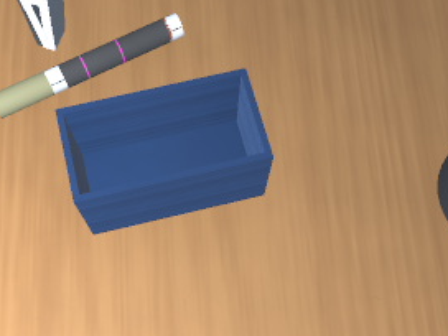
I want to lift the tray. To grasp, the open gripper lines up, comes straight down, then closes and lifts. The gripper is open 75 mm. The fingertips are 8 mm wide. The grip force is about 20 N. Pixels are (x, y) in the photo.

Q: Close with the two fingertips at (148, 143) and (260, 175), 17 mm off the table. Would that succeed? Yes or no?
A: No
